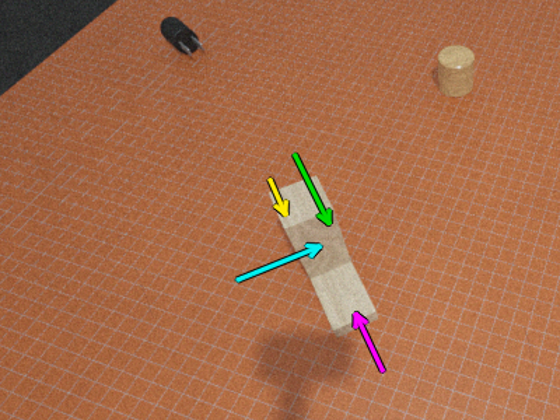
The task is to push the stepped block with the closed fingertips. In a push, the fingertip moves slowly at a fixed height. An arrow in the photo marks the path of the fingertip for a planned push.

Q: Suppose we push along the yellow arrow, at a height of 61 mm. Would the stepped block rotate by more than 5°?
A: Yes.
